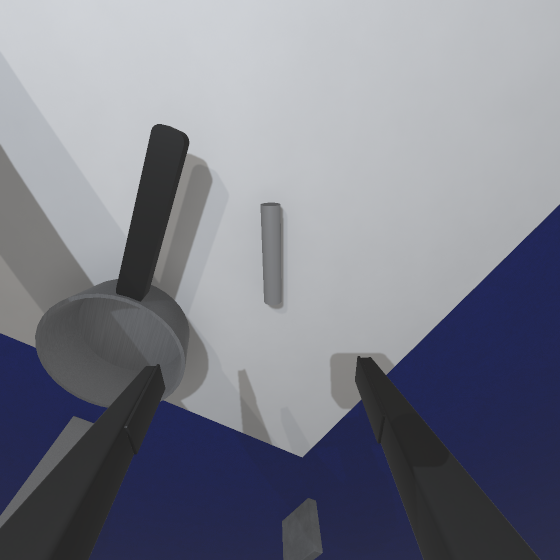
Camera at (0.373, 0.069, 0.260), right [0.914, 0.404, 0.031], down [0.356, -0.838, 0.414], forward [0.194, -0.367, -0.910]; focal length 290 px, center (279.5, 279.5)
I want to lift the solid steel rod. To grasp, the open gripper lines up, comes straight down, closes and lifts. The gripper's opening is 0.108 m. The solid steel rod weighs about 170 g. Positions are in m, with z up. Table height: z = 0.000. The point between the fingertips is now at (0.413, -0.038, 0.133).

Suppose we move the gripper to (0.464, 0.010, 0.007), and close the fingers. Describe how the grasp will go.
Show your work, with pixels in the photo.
Open fingertips: (277, 257) and (392, 253)
Their height above the table: 0.007 m
Way in: a finger hits the solid steel rod at (271, 254).
Answer: A finger hits the solid steel rod on the way in.

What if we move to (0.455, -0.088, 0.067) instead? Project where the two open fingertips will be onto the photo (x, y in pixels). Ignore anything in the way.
(222, 376) and (348, 371)

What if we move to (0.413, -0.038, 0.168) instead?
(136, 431) and (376, 421)
